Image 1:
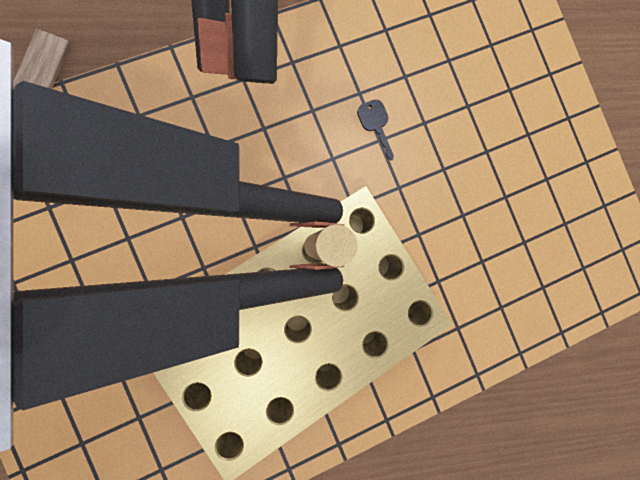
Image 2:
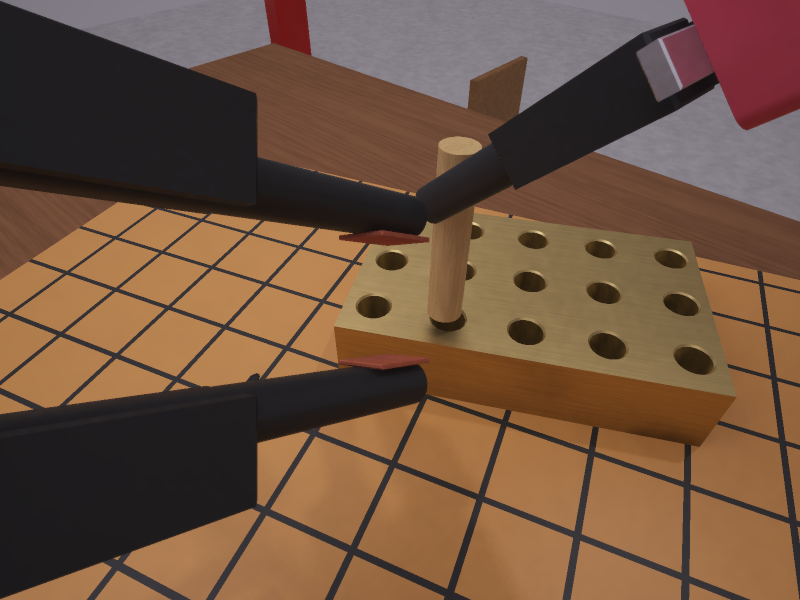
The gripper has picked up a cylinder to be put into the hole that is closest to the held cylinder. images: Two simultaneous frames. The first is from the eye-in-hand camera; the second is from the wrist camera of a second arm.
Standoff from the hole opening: 7.4 mm
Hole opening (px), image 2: [448, 317]
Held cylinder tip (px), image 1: [316, 245]
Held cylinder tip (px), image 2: [444, 310]
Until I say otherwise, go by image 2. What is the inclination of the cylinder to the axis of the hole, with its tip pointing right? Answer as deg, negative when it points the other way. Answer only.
0
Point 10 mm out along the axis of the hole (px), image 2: [449, 304]
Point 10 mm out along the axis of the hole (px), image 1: [316, 250]
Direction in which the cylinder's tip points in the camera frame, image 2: [-0.01, 0.76, 0.65]
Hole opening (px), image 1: [315, 250]
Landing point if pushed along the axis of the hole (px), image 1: [316, 245]
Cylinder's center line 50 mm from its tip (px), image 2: [451, 233]
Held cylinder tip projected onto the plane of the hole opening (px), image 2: [443, 320]
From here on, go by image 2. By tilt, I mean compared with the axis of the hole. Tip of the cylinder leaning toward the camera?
Yes
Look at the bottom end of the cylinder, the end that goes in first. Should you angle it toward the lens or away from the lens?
away
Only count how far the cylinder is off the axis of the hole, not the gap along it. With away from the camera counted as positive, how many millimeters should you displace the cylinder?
2.3 mm
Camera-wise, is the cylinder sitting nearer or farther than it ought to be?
nearer
